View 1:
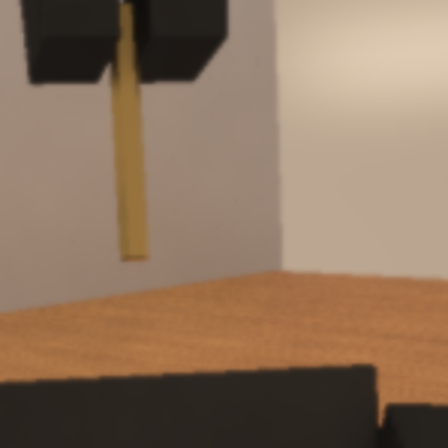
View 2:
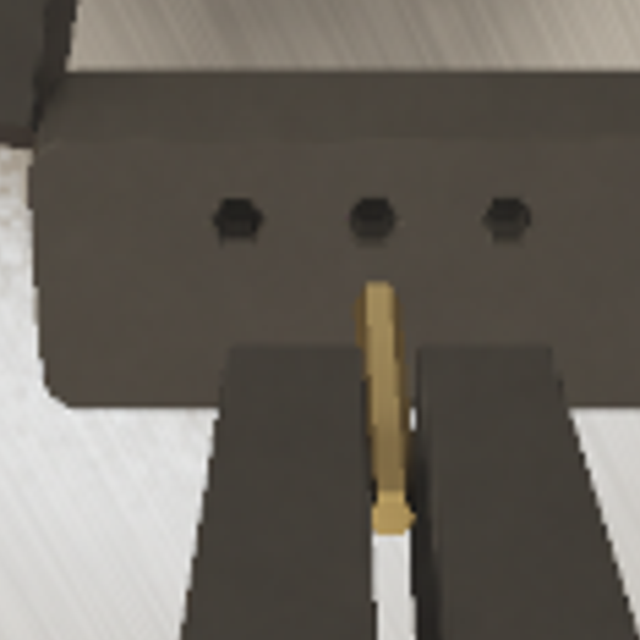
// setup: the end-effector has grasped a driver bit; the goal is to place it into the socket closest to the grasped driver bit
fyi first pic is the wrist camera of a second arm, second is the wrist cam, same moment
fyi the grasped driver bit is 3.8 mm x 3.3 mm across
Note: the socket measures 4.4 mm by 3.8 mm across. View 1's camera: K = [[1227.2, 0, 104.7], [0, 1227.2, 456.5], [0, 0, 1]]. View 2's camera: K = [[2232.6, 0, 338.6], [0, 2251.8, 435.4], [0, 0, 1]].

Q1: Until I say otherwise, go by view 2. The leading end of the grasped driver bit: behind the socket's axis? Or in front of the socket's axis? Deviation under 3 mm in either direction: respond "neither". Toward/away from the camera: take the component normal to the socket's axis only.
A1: neither
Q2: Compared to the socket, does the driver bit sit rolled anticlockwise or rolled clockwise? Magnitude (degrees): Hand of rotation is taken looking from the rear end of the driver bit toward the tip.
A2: Unclear from this view: somewhere between 18° clockwise and 13° anticlockwise. A closer look or another angle would help.
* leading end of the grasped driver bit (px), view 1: (134, 260)
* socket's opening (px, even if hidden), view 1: (141, 377)
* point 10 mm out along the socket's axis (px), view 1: (136, 297)
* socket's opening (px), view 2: (372, 222)
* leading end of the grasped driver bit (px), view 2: (377, 301)
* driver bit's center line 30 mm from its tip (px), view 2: (390, 504)
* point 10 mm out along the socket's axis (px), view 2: (375, 274)
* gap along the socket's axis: 14.7 mm
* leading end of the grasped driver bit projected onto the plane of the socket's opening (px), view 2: (372, 222)
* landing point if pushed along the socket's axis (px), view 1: (141, 377)
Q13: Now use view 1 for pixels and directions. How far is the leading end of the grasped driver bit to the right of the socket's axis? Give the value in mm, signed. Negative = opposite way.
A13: 0.0
